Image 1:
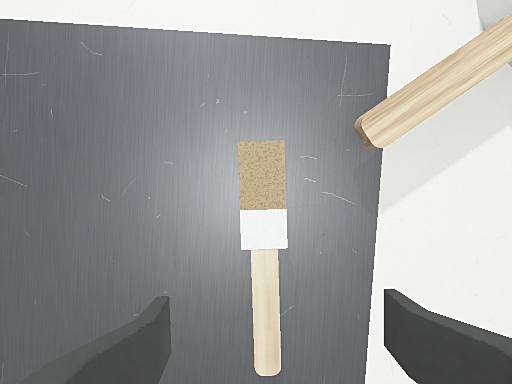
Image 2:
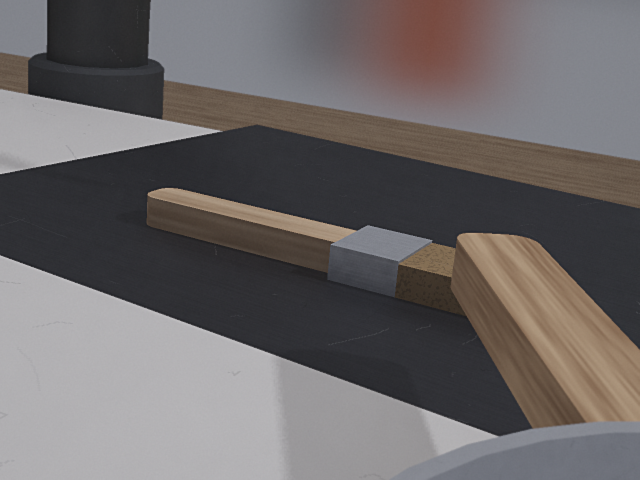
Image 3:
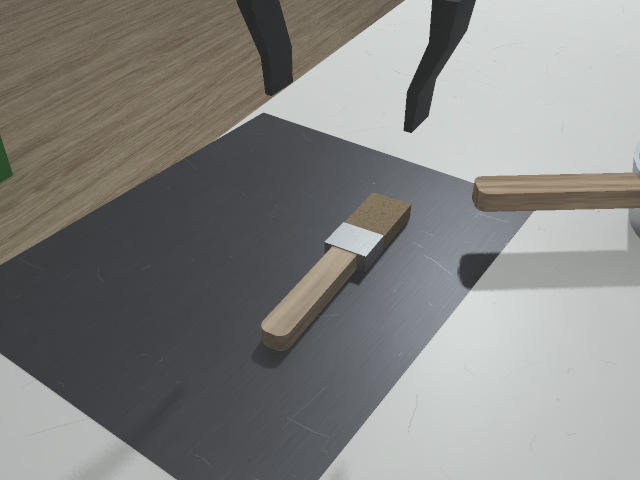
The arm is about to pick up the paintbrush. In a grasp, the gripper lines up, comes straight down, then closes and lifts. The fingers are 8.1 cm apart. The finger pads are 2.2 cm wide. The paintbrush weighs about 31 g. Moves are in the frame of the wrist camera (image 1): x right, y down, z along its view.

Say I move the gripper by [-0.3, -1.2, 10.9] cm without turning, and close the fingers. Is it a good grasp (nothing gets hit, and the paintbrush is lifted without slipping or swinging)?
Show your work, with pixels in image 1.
Open fingertips: [203, 248] and [323, 245]
Their height above the table: 0.7 cm
Way in: clear.
The fingers overlap it by 0.6 cm from their tips.
Width at the pads: 3.0 cm
Once gripped, the pads press on it head-on.
Weight: about 31 g
Center of mass: [263, 246], 0.1 cm horizontally from the middle of where it's gripped
The pads can hold that.
Answer: Yes

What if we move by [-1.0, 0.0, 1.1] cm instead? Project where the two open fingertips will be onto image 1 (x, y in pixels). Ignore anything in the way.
[152, 314] and [349, 308]
